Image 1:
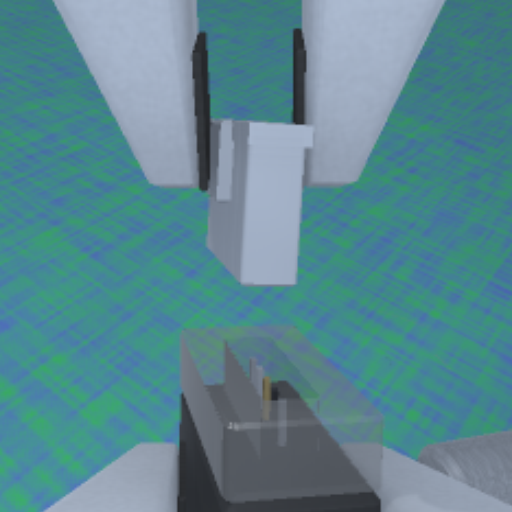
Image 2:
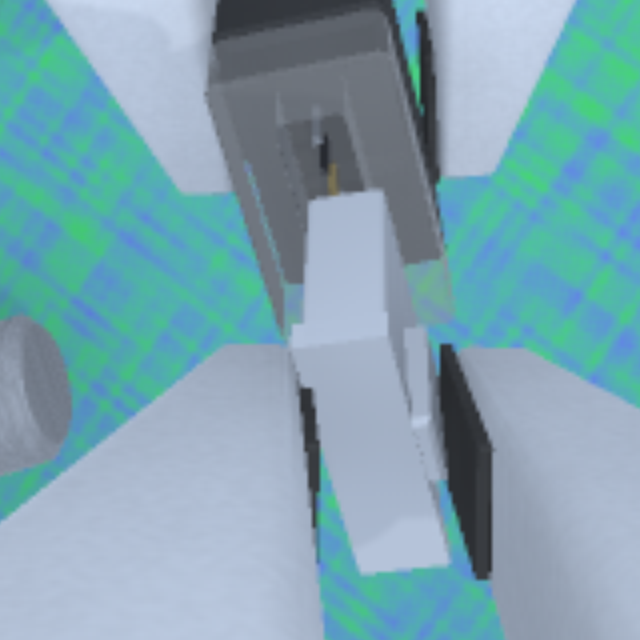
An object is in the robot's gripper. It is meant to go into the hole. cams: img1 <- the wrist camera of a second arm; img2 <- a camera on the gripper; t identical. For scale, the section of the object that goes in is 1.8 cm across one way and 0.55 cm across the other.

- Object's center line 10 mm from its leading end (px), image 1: x=252, y=171

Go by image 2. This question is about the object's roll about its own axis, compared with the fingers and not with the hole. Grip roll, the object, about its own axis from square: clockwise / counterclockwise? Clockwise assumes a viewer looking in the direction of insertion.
Counterclockwise
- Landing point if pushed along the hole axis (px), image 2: x=365, y=194

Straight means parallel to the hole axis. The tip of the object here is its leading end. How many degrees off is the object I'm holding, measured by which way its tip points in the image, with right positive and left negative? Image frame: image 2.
2°

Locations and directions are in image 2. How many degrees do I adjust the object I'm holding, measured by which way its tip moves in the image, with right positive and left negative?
-2°
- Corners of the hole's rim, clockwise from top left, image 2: x=273, y=126, x=344, y=112, x=392, y=291, x=325, y=303

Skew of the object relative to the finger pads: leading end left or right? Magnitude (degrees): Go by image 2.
4° right
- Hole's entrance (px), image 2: x=334, y=211
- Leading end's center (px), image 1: x=246, y=265

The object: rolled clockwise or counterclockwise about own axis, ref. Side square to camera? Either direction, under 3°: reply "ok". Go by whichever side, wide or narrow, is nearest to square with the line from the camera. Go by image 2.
Counterclockwise
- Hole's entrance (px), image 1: x=267, y=364
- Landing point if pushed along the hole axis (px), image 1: x=244, y=369
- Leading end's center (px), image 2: x=371, y=290
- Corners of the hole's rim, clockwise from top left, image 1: x=223, y=338, x=269, y=336, x=321, y=397, x=263, y=401
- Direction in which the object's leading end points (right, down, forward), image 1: [-0.06, 1.00, 0.07]
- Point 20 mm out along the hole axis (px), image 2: x=341, y=399
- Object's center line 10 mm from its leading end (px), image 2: x=372, y=396

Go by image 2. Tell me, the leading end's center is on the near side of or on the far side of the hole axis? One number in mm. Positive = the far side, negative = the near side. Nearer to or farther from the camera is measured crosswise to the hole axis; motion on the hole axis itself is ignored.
-1.6

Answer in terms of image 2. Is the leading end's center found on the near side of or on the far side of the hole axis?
Near side
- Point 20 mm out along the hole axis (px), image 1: x=271, y=182

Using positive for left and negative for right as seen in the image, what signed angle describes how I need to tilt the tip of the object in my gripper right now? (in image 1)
-2°

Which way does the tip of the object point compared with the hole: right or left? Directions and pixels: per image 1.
Left

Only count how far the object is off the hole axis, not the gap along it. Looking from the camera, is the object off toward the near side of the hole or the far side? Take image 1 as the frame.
Near side

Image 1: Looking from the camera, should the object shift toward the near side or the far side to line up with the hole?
Far side
